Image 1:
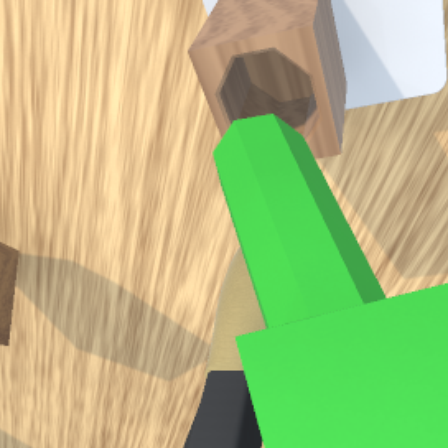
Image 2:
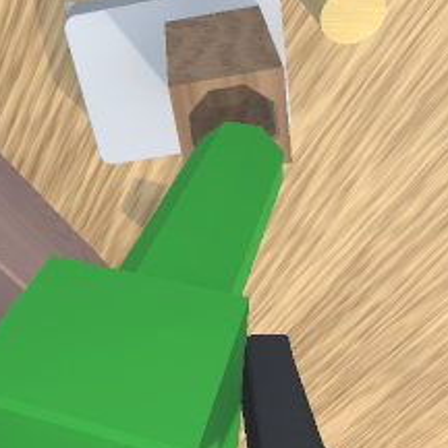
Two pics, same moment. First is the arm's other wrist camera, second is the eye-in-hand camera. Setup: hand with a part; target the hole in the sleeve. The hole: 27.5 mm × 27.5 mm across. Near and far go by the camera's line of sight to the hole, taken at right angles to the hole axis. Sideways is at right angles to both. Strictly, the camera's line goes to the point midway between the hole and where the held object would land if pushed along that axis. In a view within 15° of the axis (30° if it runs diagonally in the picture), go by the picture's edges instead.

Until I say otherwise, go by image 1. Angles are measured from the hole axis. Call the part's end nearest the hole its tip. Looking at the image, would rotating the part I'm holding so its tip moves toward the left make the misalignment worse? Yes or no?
Yes
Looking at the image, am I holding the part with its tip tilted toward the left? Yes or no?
Yes
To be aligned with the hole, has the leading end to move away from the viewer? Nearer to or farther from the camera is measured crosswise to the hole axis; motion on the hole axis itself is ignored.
no
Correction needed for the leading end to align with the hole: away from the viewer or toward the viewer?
toward
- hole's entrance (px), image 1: (269, 106)
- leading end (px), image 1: (261, 161)
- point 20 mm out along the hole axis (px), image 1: (260, 138)
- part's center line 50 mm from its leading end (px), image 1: (311, 283)
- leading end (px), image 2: (240, 161)
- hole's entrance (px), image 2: (232, 126)
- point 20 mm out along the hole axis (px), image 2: (239, 160)
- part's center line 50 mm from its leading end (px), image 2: (189, 266)
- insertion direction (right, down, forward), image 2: [-0.01, -0.55, 0.84]
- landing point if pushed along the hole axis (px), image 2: (231, 117)
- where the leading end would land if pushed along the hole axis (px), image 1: (273, 118)
